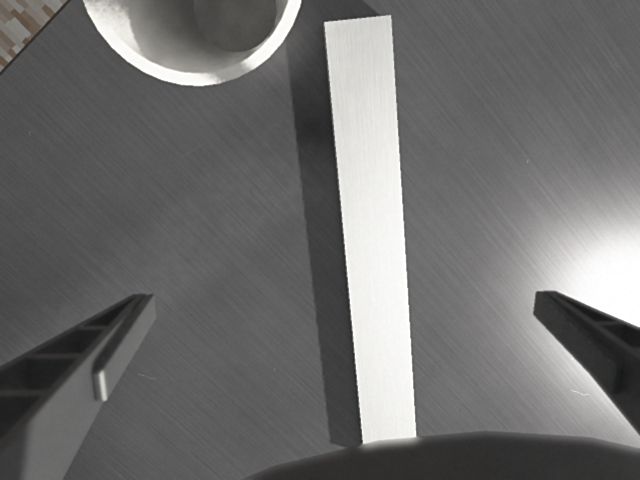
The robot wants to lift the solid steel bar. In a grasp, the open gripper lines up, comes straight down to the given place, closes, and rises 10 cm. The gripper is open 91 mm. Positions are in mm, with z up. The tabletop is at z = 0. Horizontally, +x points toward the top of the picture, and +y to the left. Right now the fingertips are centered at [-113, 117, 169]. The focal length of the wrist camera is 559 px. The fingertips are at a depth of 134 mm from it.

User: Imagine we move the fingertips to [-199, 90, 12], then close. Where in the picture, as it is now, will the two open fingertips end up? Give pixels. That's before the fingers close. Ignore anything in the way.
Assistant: [291, 335] and [454, 333]

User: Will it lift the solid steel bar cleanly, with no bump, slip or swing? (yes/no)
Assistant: no

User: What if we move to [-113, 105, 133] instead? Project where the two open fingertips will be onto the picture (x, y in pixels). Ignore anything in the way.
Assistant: [227, 258] and [527, 256]

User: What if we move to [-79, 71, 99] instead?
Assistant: [335, 129] and [597, 129]

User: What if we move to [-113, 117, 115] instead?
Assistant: [197, 240] and [469, 239]

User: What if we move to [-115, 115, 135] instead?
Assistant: [193, 264] and [496, 262]

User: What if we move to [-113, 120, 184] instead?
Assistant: [123, 335] and [548, 330]

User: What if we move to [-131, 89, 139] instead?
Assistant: [279, 319] and [579, 316]
